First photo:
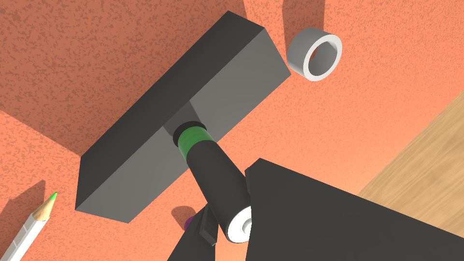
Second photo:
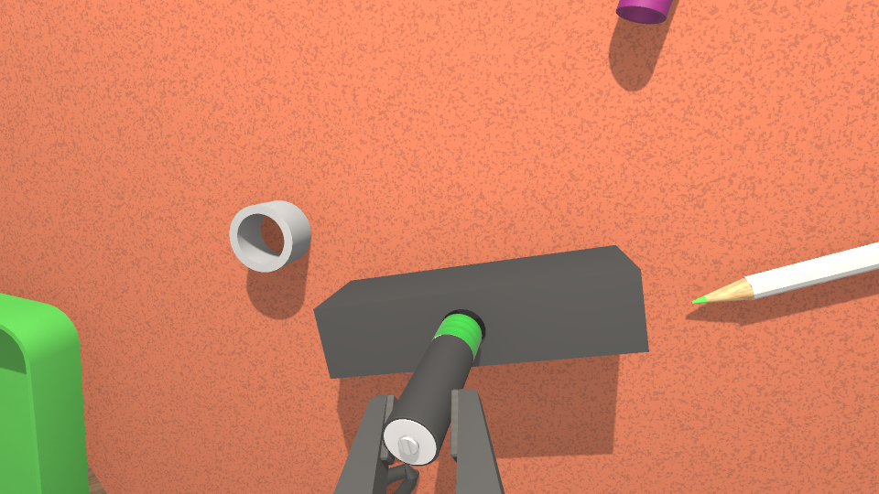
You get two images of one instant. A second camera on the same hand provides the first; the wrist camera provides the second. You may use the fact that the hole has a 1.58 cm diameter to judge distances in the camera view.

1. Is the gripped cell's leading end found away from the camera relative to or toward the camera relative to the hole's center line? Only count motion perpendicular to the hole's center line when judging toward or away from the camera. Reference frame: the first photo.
Away

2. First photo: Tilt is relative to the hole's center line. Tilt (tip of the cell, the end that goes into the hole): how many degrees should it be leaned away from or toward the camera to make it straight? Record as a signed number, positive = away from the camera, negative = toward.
-9°
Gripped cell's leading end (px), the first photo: [193, 140]
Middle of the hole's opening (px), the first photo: [190, 135]
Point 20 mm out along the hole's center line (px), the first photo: [204, 165]
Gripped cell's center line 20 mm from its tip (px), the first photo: [209, 164]
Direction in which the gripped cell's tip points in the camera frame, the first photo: [-0.43, -0.41, 0.80]
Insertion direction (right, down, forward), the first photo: [-0.40, -0.56, 0.72]
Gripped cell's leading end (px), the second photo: [461, 332]
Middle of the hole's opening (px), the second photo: [462, 331]
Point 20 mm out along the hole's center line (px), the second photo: [454, 357]
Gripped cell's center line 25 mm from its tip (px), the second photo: [440, 377]
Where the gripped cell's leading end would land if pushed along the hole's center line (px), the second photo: [462, 328]
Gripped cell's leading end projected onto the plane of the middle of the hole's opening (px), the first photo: [191, 136]
